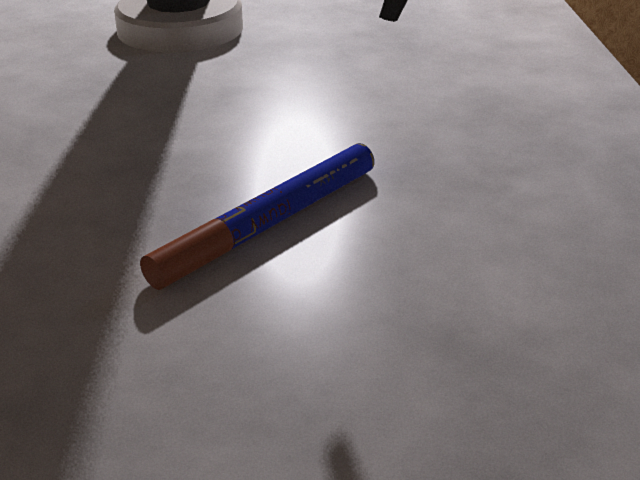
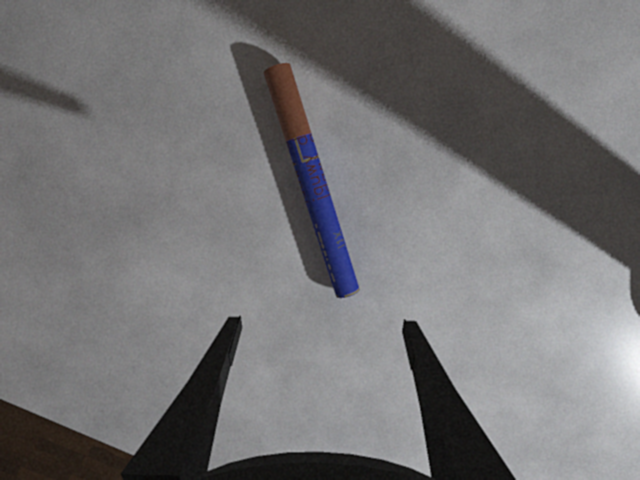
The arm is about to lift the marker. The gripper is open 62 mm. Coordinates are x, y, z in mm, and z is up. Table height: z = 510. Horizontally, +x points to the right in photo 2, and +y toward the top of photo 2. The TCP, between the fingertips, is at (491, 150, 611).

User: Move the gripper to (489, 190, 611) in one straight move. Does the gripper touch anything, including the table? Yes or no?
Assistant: No

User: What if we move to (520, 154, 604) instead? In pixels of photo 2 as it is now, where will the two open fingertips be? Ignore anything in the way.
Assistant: (317, 306) and (472, 309)

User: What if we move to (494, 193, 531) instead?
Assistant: (274, 195) and (382, 197)

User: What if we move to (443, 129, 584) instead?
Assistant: (154, 340) and (286, 343)

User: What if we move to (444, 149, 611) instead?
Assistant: (119, 322) and (279, 326)
